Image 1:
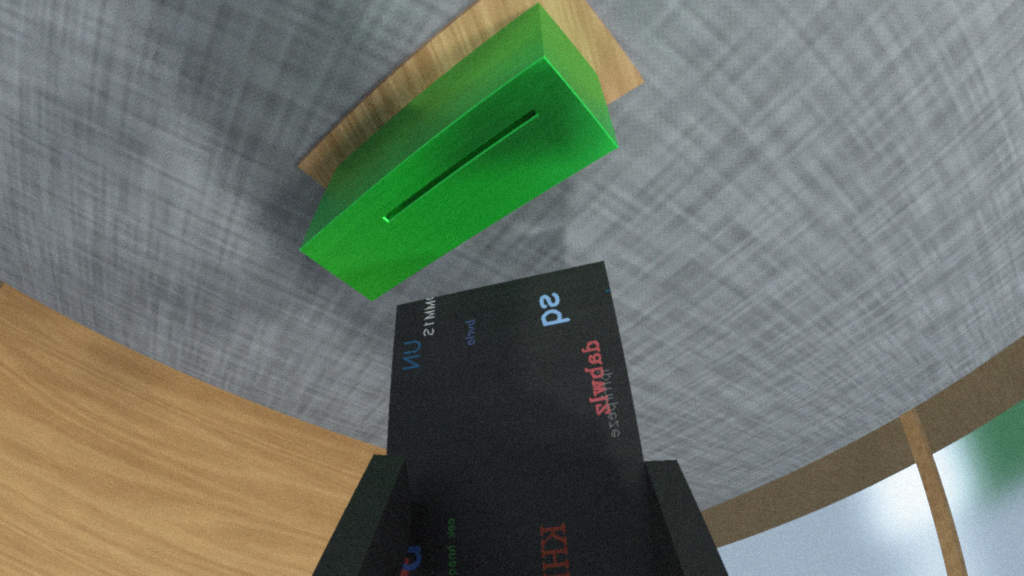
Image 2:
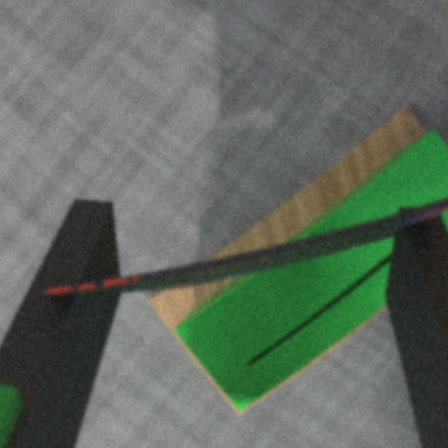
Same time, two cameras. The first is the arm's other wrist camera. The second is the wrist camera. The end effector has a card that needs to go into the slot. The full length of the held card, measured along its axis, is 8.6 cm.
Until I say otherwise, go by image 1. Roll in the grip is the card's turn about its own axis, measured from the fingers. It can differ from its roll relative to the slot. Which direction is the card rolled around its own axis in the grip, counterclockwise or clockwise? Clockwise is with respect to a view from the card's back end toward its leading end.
Counterclockwise

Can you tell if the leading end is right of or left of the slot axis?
Right

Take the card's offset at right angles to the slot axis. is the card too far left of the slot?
no

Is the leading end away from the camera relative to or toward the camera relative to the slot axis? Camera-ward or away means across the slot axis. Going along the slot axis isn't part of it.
Away

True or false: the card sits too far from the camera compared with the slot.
True

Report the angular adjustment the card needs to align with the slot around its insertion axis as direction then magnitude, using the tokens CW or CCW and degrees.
CCW 24

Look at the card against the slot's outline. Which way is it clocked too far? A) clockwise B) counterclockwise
A

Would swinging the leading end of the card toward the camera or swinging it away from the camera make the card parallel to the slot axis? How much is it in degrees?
Away, 4°

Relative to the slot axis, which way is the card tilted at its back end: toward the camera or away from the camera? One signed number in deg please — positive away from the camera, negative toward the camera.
4

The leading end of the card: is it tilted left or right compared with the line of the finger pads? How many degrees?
Left, 5°

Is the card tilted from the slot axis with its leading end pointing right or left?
Left
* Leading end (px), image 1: [496, 284]
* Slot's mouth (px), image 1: [453, 169]
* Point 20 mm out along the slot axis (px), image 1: [444, 217]
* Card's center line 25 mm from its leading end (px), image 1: [501, 373]
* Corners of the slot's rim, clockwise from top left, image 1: [385, 216], [530, 111], [535, 116], [389, 220]
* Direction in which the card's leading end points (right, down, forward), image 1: [-0.06, -0.79, 0.61]
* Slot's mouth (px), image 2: [323, 310]
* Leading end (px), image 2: [286, 264]
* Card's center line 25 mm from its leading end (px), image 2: [281, 262]
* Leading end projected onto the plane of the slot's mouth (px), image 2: [283, 258]
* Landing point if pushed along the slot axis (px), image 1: [500, 215]
